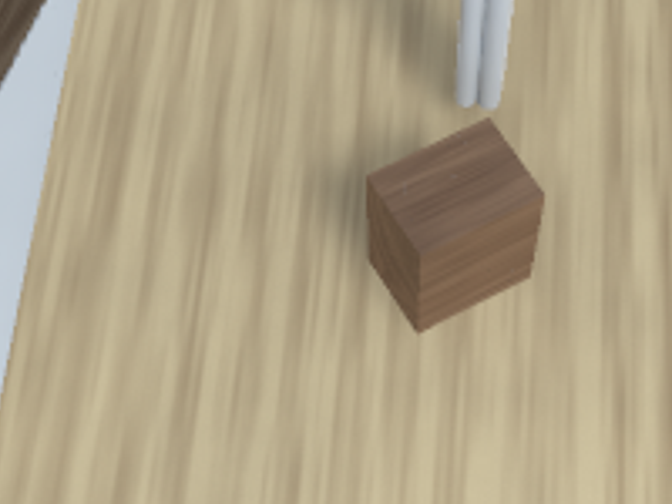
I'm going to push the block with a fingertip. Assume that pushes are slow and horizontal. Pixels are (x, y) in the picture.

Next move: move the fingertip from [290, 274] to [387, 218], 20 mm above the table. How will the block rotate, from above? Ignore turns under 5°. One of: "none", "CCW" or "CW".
CW
